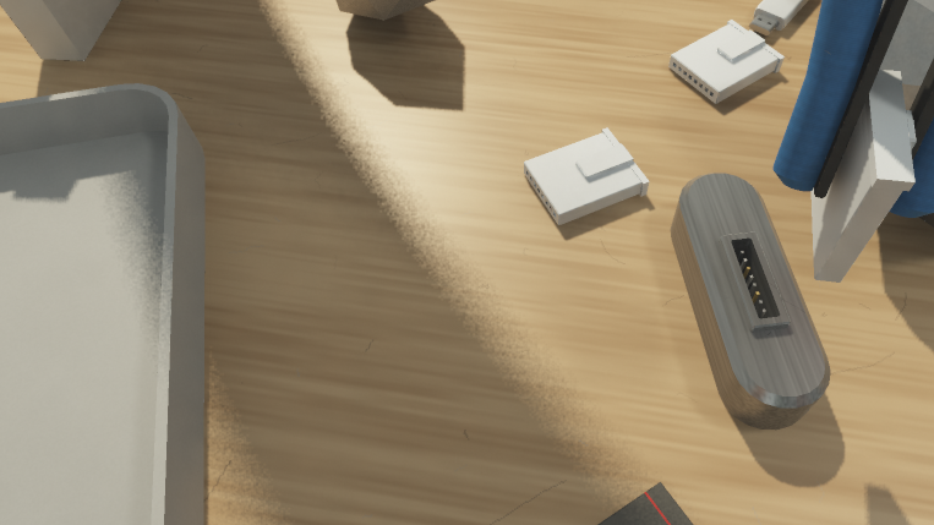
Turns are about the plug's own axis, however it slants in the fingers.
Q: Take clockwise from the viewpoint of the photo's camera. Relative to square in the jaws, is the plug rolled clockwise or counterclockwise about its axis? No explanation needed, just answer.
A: Counterclockwise
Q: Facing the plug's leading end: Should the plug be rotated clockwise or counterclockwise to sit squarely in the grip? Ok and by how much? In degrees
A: Counterclockwise, 12 deg
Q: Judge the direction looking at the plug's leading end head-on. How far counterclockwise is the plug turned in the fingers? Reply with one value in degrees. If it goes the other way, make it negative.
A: -12
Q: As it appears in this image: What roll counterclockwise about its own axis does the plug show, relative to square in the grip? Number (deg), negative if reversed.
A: 12
